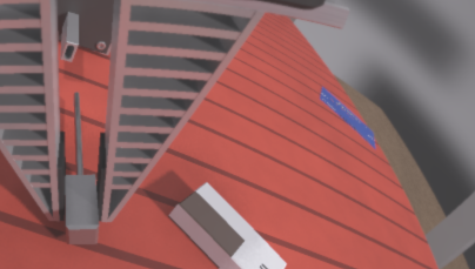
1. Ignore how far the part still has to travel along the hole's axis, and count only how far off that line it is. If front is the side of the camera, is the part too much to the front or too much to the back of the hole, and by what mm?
Too much to the back, 11.6 mm.
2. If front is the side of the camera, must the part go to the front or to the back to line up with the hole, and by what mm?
To the front, 11.6 mm.
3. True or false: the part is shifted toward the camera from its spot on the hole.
False
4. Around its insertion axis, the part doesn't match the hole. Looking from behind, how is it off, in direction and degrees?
Counter-clockwise by 18°
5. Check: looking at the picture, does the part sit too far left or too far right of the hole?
Too far right
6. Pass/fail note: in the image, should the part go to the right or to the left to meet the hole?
To the left
